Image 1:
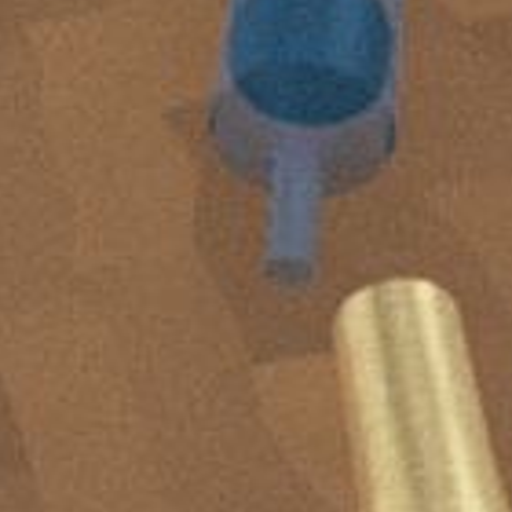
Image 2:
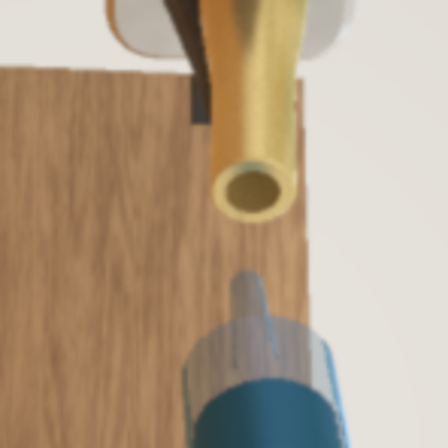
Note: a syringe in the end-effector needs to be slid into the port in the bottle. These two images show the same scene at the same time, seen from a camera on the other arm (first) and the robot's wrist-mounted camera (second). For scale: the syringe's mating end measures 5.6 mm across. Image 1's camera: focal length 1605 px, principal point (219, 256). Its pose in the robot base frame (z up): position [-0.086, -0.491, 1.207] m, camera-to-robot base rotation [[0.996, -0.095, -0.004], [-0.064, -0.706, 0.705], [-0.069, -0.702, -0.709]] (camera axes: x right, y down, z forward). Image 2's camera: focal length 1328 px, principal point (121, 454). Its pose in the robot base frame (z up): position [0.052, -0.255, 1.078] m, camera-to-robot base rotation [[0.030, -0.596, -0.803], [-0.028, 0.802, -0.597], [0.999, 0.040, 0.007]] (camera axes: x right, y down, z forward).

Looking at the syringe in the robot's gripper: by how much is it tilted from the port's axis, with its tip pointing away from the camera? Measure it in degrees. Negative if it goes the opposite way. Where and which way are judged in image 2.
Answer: +9
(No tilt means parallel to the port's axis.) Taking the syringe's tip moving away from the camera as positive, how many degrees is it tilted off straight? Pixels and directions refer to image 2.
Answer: 9°
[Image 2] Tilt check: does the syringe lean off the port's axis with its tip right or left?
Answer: Left
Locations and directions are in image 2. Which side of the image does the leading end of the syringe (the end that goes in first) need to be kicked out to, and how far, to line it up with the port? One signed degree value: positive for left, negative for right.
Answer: -5°
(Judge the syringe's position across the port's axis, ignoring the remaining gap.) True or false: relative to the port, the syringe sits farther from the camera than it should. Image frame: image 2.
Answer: True
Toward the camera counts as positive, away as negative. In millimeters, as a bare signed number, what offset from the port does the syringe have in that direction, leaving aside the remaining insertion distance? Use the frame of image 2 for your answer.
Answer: -9.3
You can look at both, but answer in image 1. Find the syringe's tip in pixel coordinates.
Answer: (287, 272)
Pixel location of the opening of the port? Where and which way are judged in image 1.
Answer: (395, 321)
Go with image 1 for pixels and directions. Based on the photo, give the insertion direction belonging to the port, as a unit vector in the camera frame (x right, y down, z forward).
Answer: [0.06, 0.68, -0.73]
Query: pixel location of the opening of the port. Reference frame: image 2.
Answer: (252, 192)
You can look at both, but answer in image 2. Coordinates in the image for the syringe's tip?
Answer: (246, 283)
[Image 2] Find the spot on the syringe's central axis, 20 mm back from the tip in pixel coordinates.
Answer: (258, 378)
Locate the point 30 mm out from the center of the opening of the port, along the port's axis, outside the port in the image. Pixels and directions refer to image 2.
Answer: (252, 361)
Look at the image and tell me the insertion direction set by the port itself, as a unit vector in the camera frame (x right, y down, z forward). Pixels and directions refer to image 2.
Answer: [0.06, -0.80, 0.60]
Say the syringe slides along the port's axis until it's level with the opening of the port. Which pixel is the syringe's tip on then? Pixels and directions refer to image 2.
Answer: (246, 242)
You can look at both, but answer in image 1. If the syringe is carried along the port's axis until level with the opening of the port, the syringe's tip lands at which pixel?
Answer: (295, 330)
